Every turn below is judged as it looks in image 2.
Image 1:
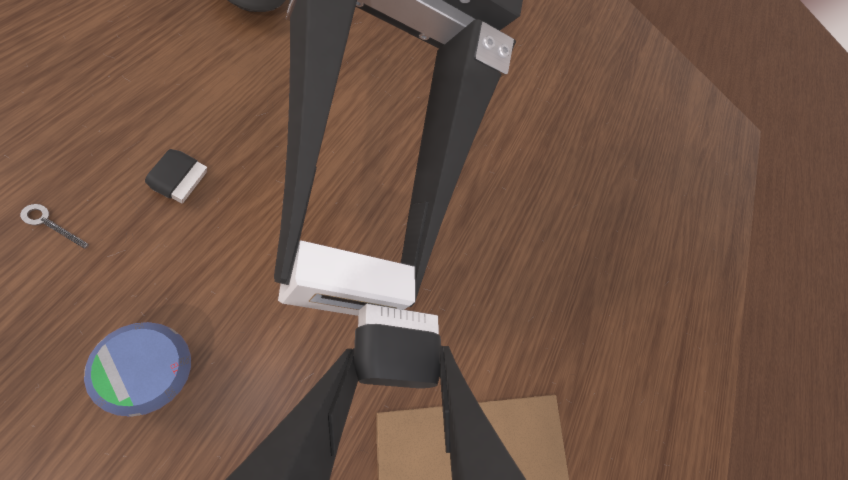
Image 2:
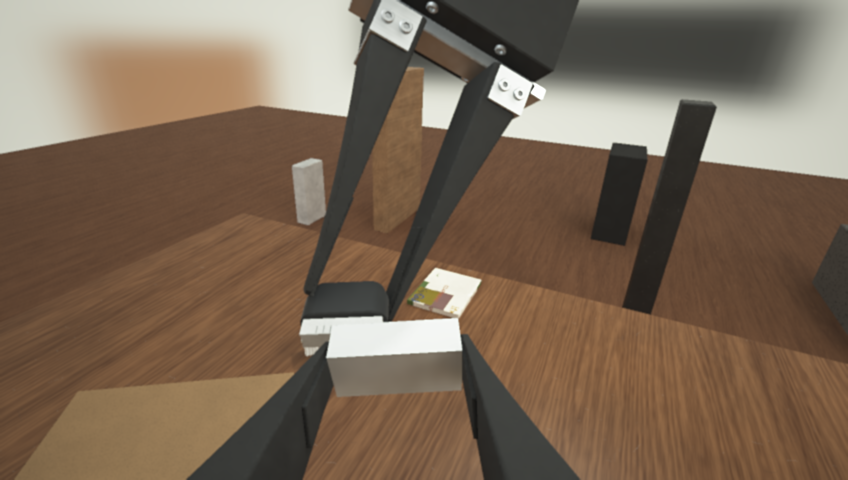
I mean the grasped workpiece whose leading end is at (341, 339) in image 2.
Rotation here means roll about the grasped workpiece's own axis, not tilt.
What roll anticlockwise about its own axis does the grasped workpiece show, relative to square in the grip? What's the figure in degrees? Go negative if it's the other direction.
30.6
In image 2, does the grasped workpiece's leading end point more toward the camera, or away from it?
toward
